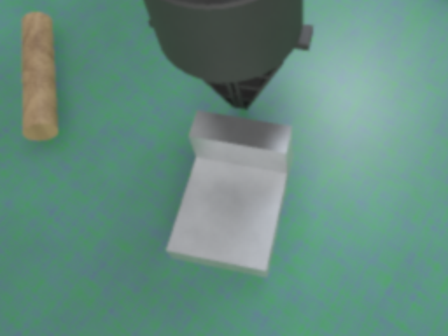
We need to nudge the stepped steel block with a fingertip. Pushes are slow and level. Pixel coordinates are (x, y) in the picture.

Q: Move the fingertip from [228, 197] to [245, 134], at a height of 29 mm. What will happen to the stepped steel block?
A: It slides along with almost no turn.
